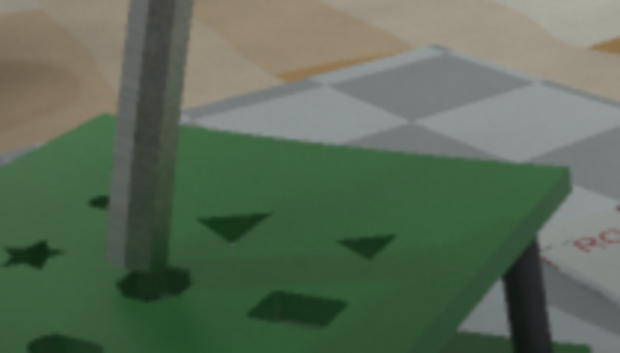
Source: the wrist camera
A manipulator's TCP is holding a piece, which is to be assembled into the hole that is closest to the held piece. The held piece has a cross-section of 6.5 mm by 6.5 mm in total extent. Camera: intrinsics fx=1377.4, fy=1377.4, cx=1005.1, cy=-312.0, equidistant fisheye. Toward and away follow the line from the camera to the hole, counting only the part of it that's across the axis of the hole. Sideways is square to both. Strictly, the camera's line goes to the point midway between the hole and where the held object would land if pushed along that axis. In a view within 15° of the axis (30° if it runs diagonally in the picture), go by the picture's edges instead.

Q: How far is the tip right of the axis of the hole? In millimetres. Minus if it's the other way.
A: -1.5
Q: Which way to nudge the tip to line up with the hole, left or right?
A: Right
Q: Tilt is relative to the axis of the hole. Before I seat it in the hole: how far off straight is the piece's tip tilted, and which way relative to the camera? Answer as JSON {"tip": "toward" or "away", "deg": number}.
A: {"tip": "toward", "deg": 6}
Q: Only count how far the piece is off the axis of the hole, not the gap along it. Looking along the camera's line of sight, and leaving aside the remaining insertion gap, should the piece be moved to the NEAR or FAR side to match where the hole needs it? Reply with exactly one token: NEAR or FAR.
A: NEAR
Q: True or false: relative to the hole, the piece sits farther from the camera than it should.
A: True
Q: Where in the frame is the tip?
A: (136, 261)
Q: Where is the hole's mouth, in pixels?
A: (155, 282)
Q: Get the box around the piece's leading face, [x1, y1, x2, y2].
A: [105, 250, 167, 272]
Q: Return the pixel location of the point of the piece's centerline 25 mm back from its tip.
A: (159, 18)
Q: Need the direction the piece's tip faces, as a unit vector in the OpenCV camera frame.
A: [-0.13, 0.97, -0.21]
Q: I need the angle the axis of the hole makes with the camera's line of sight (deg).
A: 66°
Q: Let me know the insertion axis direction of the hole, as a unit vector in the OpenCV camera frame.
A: [0.01, 1.00, 0.04]
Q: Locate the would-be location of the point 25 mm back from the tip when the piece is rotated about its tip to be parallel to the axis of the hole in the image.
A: (94, 20)
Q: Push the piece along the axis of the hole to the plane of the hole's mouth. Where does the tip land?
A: (139, 275)
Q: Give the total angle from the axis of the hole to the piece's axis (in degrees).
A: 17°
